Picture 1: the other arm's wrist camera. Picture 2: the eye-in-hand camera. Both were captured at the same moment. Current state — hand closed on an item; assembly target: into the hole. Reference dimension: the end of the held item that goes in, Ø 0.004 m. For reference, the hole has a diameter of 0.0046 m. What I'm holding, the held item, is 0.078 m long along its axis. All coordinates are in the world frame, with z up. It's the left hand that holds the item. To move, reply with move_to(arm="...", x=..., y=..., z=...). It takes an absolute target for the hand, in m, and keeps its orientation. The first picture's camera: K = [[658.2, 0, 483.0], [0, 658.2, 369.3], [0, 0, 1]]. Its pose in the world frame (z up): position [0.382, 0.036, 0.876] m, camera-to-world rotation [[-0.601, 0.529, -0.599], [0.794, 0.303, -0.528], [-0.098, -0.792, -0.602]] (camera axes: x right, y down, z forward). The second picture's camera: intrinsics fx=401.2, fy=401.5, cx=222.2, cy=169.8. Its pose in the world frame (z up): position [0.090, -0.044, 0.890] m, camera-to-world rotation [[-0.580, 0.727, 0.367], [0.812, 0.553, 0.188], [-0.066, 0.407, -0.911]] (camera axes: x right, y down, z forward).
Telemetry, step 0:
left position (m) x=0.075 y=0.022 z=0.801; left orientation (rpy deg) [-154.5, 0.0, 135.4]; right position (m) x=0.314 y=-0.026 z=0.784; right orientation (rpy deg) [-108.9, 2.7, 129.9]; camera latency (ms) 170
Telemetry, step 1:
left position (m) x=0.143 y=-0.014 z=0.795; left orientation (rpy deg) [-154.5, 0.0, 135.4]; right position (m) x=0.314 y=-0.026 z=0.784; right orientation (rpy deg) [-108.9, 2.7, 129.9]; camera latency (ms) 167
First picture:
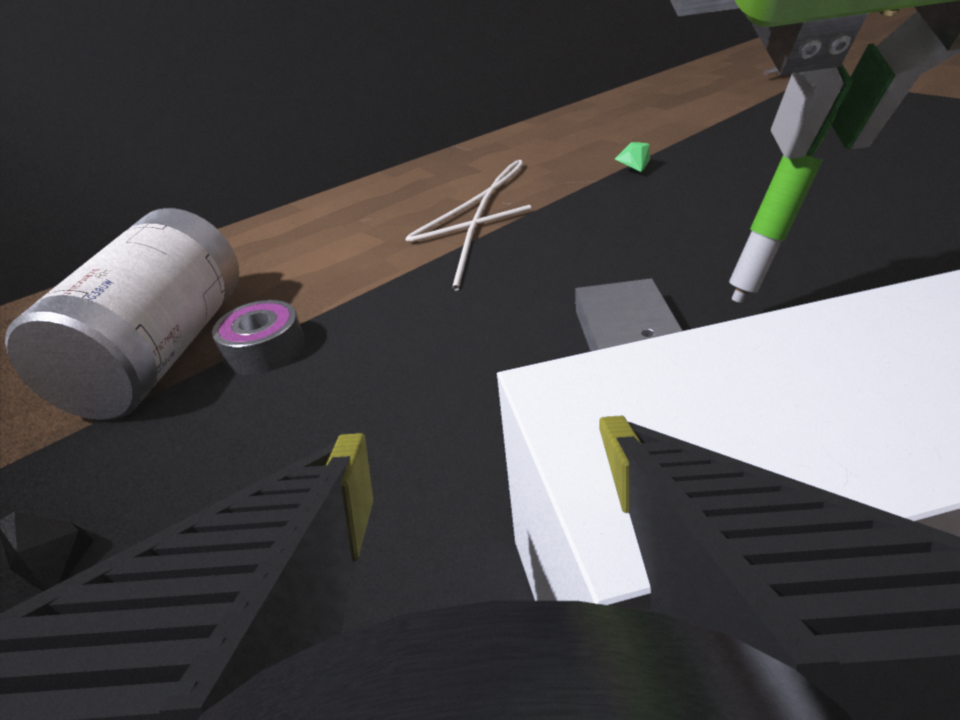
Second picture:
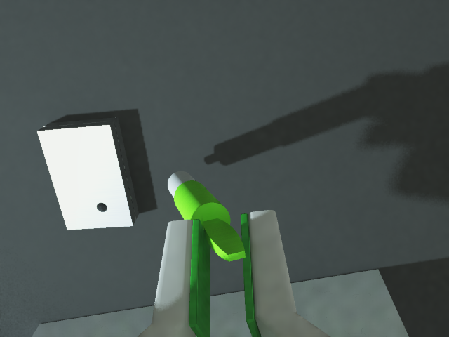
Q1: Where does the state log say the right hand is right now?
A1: x=0.314 y=-0.026 z=0.784
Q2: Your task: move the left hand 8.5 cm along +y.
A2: move_to(arm="left", x=0.143, y=0.071, z=0.795)
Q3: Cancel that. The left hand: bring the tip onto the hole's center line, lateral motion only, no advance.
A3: move_to(arm="left", x=0.175, y=-0.034, z=0.795)
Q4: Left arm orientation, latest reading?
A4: [-154.5, 0.0, 135.4]
